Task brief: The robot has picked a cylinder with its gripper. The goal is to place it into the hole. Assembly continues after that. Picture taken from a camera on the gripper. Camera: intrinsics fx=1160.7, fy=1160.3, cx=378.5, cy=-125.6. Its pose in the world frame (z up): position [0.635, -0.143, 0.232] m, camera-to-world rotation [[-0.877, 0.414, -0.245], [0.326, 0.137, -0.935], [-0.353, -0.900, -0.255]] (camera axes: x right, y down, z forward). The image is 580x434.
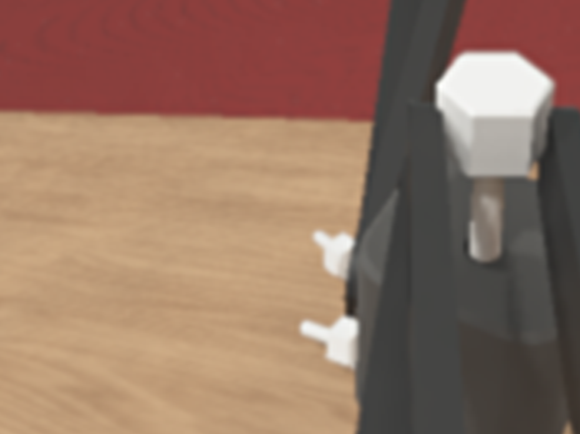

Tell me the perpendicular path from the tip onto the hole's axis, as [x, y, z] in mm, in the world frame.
[-0.6, -1.3, 0.3]

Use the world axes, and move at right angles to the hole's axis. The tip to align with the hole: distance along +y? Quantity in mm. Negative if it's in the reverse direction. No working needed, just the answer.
-1

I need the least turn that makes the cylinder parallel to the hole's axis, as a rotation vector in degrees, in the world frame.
[-3, 0, -1]

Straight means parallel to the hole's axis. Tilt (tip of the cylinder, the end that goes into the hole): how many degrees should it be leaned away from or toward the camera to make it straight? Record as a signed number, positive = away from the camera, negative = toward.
2°

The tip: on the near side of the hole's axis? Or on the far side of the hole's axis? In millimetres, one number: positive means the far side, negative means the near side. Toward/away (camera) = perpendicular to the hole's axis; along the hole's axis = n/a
-1

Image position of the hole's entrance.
(483, 248)

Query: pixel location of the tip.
(484, 251)

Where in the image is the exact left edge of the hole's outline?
(463, 245)

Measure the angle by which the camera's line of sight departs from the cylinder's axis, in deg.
47°

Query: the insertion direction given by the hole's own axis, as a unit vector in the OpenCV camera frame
[-0.03, 0.88, 0.47]

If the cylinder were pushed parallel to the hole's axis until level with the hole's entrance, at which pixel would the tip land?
(484, 256)

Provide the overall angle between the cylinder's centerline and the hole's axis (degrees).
3°

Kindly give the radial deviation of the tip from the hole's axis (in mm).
1 mm
